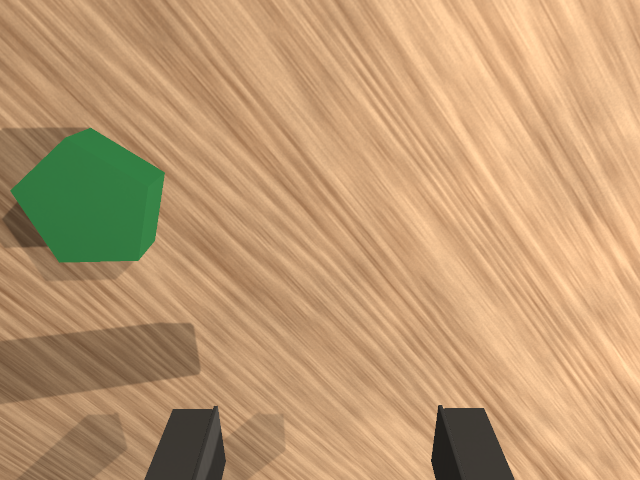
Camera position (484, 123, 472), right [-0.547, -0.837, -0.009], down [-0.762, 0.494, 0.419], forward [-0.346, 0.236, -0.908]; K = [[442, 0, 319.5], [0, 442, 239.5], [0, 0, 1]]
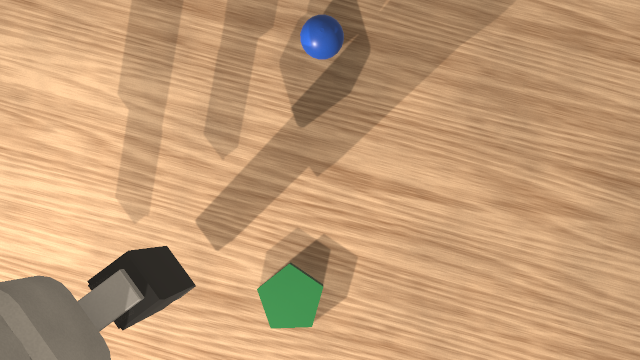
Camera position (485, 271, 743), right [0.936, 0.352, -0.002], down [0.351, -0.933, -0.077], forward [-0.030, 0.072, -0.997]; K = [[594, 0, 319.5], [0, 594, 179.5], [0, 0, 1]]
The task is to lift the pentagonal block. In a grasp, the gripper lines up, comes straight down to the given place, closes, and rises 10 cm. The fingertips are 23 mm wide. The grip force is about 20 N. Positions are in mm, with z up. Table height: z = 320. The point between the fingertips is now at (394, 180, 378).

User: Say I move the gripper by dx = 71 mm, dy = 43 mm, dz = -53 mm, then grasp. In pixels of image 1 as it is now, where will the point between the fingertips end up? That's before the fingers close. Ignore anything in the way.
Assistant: (124, 244)

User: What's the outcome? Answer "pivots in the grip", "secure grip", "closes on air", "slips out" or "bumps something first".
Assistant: secure grip

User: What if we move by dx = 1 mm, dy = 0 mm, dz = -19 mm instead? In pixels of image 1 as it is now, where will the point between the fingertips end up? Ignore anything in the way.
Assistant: (325, 384)

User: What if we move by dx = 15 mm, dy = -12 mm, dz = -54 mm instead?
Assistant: (331, 284)

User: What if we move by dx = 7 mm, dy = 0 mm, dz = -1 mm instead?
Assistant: (314, 415)

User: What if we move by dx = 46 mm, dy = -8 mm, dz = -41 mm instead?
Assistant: (273, 241)

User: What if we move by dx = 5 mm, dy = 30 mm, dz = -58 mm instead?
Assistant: (261, 341)
